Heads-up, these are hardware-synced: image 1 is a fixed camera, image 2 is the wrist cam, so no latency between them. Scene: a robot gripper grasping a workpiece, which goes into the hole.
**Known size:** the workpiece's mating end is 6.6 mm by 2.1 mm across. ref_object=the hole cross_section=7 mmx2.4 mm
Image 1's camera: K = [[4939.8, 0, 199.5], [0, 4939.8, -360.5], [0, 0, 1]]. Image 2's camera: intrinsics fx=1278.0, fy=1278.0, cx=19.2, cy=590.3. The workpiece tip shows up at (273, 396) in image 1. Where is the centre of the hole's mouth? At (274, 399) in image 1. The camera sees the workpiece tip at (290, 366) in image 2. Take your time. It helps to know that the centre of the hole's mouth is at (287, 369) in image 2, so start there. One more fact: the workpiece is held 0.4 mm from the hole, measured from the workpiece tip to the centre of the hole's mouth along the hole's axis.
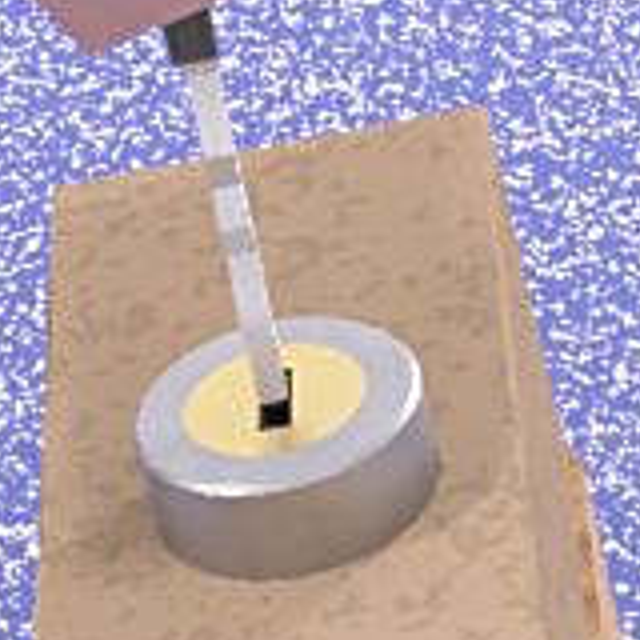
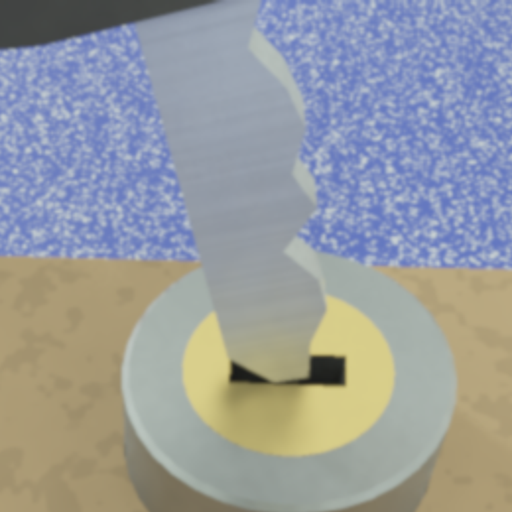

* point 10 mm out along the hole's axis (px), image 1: (243, 278)
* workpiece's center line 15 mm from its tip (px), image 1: (228, 190)
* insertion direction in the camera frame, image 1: [0.22, 0.88, 0.42]
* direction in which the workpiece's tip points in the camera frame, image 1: [0.21, 0.95, 0.21]
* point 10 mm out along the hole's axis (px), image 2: (304, 254)
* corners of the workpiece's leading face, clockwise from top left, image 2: (272, 355), (305, 349), (308, 376), (274, 382)
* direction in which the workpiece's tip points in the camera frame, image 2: [0.31, 0.48, 0.82]
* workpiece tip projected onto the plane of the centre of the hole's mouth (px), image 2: (289, 370)
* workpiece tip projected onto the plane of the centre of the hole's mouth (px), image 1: (274, 401)
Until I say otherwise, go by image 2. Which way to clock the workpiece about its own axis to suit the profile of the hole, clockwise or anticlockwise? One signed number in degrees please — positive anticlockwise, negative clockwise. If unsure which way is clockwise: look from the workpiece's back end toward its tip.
-5
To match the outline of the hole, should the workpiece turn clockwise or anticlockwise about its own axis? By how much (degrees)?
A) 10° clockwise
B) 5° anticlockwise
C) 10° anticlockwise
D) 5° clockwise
D
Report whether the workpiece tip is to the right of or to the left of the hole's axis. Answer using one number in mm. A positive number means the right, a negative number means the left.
0.1
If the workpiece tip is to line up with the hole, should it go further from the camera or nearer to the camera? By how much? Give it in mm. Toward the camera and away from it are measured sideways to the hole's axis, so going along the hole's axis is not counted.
0.0 mm
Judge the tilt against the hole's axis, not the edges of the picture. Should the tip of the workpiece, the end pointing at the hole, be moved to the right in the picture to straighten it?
No
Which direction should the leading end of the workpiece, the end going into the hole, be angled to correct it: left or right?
left
